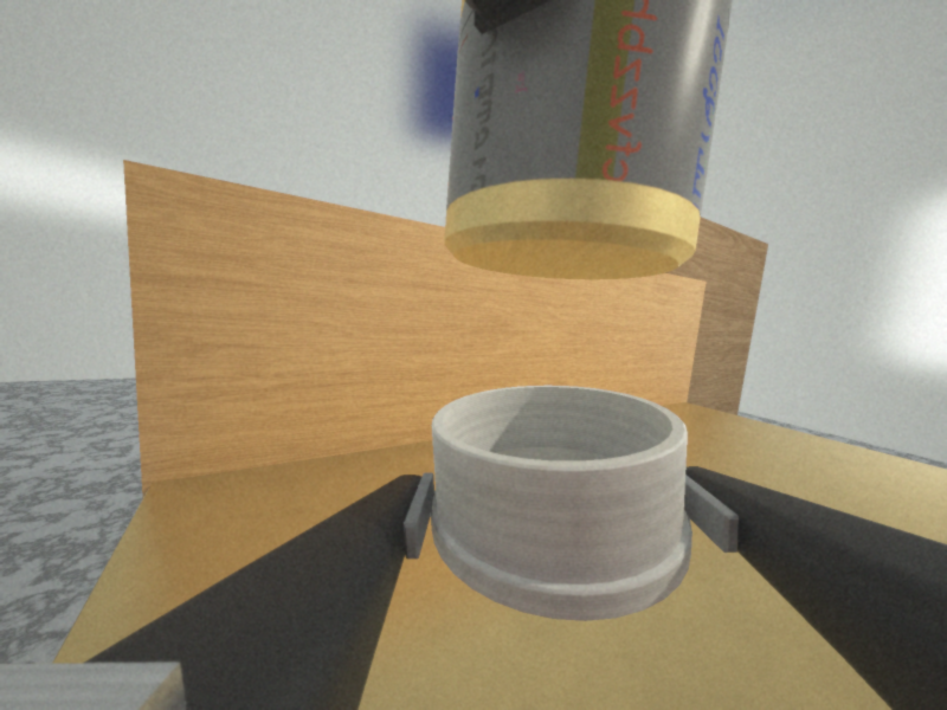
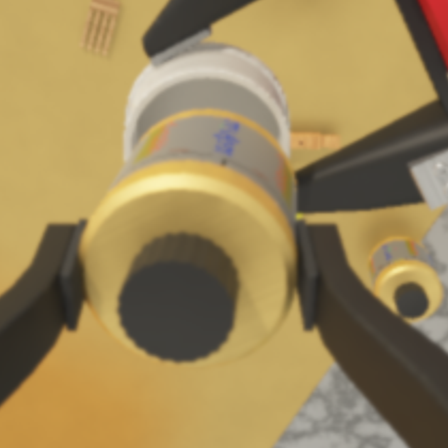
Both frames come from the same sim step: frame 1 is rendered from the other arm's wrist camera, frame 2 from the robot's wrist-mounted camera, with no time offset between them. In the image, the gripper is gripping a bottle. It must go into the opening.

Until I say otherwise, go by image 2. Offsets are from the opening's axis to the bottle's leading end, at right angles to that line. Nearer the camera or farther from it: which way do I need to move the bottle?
Farther from it.
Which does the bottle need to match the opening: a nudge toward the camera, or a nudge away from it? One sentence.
It needs a nudge away from the camera.
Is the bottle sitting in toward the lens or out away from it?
in
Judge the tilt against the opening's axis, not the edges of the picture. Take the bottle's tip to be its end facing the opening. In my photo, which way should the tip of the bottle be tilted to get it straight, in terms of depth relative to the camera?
Toward the camera
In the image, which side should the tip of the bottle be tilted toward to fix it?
Left
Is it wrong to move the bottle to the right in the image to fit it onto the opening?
Yes
